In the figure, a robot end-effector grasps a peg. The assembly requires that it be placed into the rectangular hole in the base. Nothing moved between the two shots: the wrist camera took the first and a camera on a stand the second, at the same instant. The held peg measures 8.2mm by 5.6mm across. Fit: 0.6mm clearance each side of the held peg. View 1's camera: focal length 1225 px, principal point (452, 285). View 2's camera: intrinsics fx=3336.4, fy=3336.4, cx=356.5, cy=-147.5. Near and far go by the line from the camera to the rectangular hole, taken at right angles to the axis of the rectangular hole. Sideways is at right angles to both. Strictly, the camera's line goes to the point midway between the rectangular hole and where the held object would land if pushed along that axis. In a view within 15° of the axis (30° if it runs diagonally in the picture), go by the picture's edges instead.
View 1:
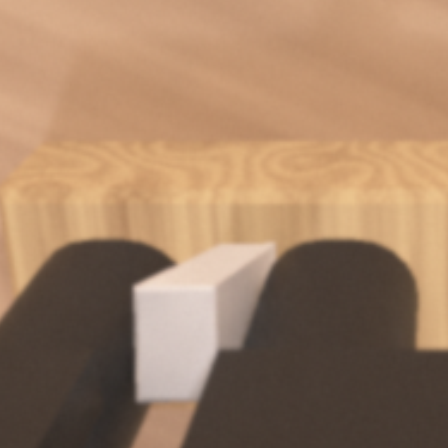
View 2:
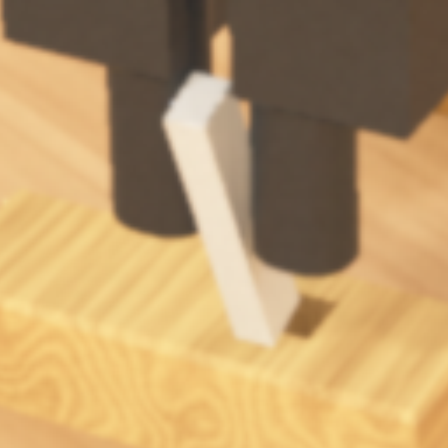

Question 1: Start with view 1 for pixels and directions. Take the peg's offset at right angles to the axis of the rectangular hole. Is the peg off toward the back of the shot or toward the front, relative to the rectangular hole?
Toward the front
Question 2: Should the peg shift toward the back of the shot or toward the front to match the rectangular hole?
Toward the back
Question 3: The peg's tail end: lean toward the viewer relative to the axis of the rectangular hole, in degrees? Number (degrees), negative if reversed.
18
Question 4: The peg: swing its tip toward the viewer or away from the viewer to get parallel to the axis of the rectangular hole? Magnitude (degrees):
18° toward
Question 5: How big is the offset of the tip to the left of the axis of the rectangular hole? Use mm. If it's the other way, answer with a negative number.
-1
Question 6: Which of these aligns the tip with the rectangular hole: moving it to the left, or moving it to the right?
Left
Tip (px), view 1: (249, 282)
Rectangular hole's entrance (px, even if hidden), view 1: (230, 316)
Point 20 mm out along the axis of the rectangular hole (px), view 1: (194, 409)
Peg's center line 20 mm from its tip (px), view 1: (222, 305)
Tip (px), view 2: (268, 319)
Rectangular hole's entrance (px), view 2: (301, 315)
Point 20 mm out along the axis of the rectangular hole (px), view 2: (299, 187)
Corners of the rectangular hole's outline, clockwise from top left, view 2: (294, 290), (339, 303), (308, 340), (262, 327)
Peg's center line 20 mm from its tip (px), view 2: (236, 220)
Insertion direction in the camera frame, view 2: [0.01, 0.89, 0.46]
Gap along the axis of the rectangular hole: 1 mm
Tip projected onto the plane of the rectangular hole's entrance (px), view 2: (268, 328)
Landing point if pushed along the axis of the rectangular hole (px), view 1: (251, 276)
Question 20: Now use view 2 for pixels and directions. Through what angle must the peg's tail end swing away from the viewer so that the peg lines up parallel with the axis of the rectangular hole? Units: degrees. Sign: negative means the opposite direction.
15
